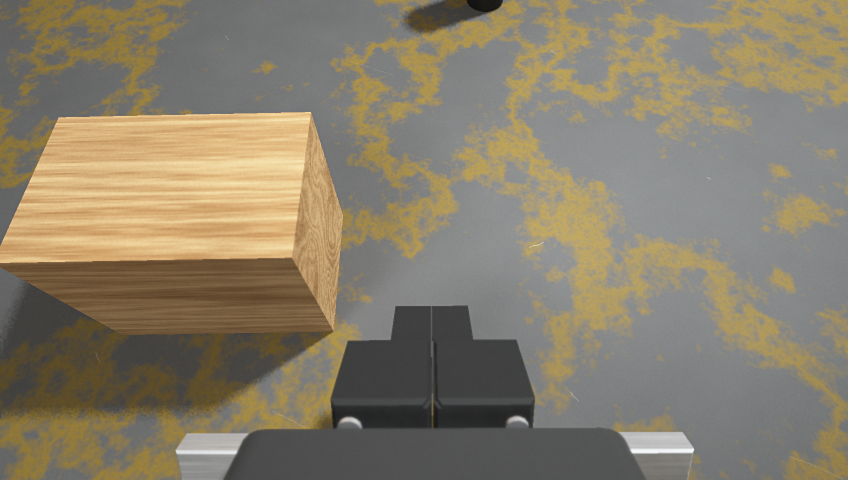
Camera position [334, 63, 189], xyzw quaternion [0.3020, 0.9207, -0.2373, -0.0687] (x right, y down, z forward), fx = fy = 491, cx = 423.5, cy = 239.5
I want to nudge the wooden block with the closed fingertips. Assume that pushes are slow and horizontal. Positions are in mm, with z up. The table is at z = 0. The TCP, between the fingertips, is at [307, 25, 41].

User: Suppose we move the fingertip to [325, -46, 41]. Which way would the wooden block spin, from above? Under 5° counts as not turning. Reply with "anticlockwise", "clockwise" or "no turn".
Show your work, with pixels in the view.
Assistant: The push goes from [431, 336] to [271, 211].
In the view, it goes mostly left.
The center of mass is at [208, 233]. Projected to the push's height, it's at [198, 222].
The push's line passes above the center of mass.
Pushing left, above the center of mass, turns it counterclockwise.
Answer: anticlockwise

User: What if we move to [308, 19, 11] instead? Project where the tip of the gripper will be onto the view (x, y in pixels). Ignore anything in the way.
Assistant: [419, 350]

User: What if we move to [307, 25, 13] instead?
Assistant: [432, 361]

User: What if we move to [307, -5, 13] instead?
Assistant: [385, 297]

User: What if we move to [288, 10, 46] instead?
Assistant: [450, 262]

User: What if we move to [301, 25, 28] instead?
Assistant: [445, 339]

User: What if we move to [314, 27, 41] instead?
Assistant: [416, 355]
